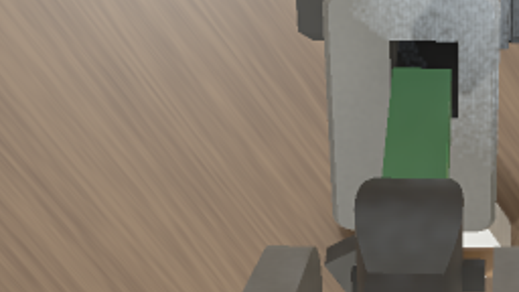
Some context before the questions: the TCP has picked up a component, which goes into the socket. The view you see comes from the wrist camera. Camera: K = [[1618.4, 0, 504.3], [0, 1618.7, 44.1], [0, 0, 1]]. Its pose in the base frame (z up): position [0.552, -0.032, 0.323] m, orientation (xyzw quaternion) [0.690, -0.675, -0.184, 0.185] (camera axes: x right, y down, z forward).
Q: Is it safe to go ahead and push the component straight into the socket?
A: Yes. It's lined up and straight, so push it straight in.

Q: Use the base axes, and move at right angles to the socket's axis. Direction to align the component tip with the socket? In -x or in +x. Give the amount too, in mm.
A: 0.0 mm

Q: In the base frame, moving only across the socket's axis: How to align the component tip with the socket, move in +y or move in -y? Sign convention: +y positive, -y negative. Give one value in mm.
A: 0.0

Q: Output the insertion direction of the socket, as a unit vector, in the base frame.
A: [0.05, 0.00, -1.00]

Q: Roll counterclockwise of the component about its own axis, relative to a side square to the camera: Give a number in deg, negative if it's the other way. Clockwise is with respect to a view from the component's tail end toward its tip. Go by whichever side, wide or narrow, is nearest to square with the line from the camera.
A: 4

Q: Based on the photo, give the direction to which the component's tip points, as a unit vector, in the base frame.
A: [0.05, 0.01, -1.00]
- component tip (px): (422, 101)
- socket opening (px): (424, 80)
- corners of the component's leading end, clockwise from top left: (394, 68), (449, 68), (449, 134), (395, 133)
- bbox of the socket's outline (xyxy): [389, 40, 458, 118]
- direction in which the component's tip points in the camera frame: [0.00, -0.55, 0.84]
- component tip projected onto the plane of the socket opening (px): (424, 79)
